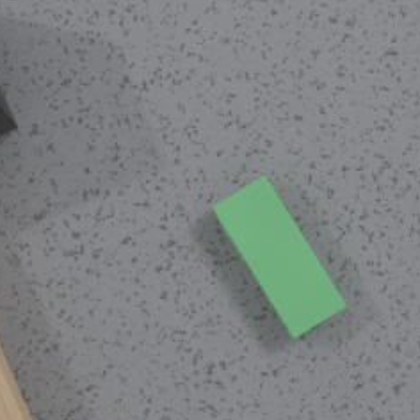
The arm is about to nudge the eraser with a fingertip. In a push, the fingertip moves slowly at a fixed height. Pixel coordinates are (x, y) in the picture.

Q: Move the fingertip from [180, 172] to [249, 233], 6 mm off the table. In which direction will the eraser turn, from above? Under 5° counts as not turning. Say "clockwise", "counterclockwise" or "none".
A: none
